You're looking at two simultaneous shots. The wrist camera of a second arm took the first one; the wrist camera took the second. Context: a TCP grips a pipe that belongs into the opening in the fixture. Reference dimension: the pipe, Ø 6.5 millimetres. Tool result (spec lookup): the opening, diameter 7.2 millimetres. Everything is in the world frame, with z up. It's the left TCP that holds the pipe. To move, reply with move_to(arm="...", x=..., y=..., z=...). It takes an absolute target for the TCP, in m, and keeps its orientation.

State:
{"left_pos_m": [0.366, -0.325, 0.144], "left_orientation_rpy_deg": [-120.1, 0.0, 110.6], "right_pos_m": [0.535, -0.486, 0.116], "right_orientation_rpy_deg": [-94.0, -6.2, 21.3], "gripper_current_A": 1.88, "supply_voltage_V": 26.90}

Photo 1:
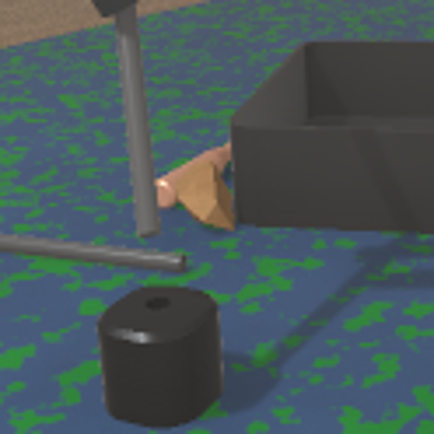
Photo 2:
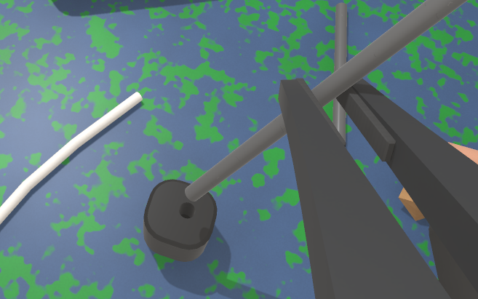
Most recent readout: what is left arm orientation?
[-120.1, 0.0, 110.6]
